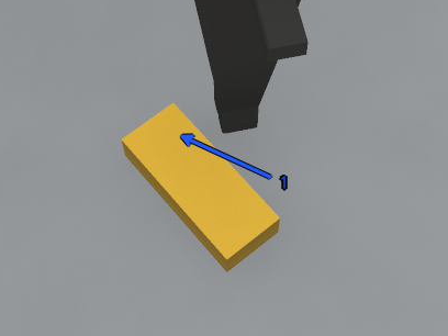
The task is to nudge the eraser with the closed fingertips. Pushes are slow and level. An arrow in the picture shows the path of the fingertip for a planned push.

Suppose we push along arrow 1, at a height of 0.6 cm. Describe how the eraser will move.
It slides, and turns counterclockwise by about 10° (seen from above).
